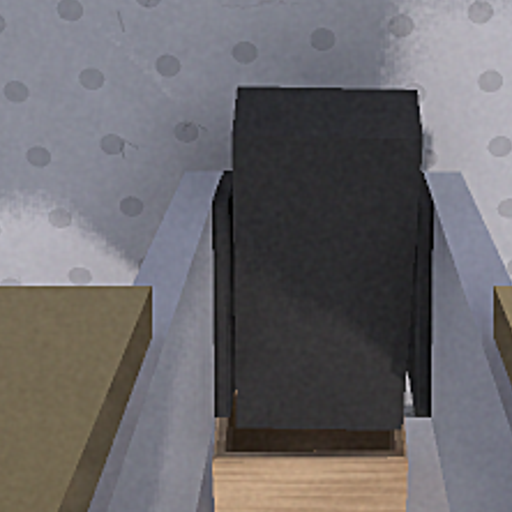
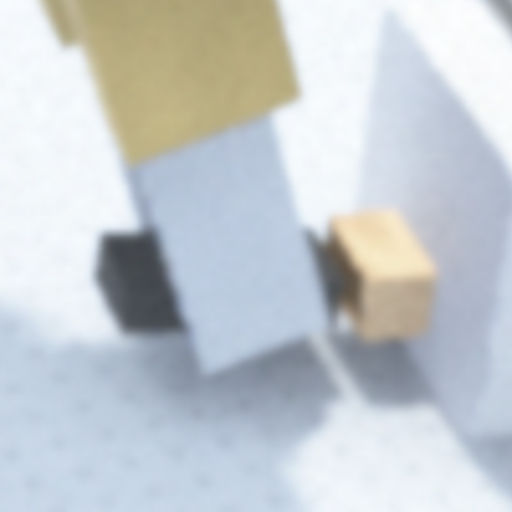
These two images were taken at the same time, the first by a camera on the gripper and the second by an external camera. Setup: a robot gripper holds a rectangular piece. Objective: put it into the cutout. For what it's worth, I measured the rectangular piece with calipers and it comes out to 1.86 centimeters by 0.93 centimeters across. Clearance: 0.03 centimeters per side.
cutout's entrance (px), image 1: (310, 419)
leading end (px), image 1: (319, 399)
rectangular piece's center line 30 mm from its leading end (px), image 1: (325, 185)
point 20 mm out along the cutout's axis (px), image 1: (309, 281)
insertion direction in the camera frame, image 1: [0.00, 0.88, 0.47]
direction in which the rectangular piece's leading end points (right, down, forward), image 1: [-0.02, 0.87, 0.50]
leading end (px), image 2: (324, 275)
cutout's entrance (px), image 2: (343, 276)
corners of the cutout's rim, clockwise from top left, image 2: (328, 223), (365, 281), (357, 330), (321, 272)
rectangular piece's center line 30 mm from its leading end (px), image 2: (159, 281)
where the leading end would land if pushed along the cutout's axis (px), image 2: (340, 274)
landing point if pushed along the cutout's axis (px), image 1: (319, 419)

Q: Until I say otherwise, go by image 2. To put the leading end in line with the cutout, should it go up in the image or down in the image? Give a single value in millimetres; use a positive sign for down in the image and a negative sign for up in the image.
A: +0.5

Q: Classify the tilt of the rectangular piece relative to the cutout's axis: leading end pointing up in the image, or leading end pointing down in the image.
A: down

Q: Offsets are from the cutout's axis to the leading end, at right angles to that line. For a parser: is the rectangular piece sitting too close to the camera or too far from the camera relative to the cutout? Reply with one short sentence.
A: It is too far from the camera.

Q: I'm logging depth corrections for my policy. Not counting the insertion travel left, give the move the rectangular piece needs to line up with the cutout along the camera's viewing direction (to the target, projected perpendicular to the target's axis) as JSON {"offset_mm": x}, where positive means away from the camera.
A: {"offset_mm": -1.0}
